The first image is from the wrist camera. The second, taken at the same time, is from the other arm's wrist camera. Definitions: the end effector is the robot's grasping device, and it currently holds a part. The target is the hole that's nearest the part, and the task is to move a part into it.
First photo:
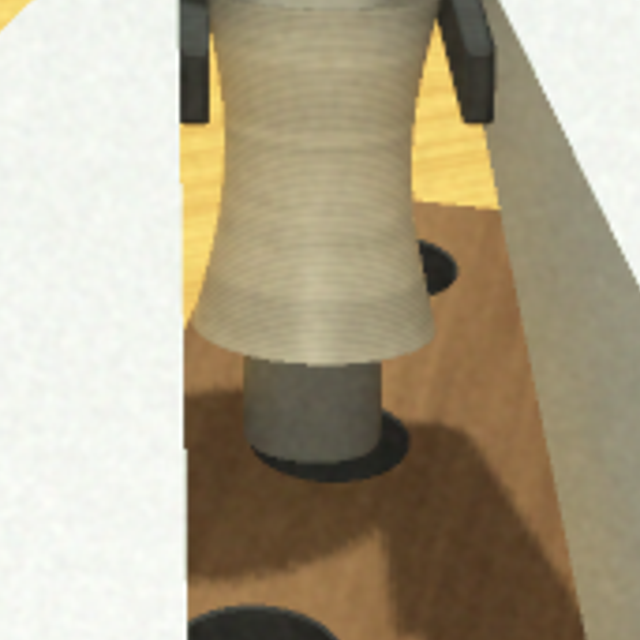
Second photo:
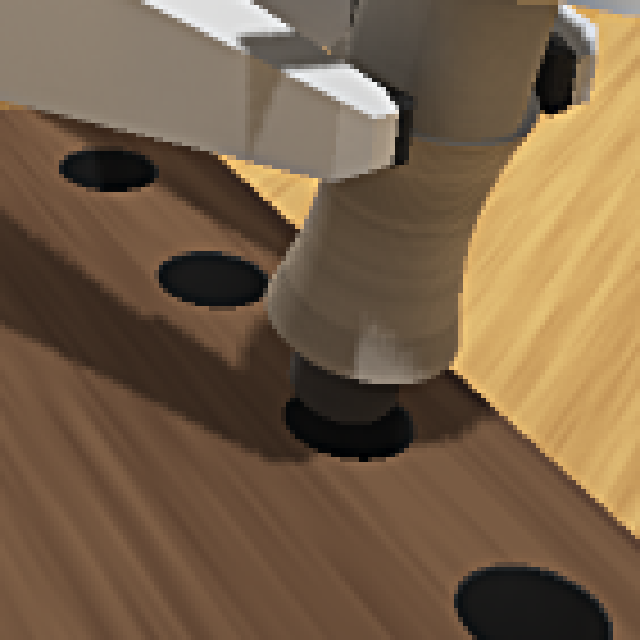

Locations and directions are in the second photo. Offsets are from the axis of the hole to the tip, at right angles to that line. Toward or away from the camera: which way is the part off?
Away from the camera
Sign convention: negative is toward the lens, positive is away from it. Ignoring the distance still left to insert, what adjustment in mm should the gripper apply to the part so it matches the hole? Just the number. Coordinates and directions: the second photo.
-2.5
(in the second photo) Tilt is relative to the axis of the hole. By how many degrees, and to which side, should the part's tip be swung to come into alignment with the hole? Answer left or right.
7 degrees, right
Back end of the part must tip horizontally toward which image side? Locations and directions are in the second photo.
Left
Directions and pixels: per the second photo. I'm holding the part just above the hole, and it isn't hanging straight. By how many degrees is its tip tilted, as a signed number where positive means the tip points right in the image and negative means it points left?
-7°
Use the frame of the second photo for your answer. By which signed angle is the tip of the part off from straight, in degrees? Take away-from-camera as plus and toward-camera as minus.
+8°
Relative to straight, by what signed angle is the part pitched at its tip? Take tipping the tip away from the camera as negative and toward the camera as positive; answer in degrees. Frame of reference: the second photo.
-8°
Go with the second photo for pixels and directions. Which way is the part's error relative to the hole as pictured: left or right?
Left
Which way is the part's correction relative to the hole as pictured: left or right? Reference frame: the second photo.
Right
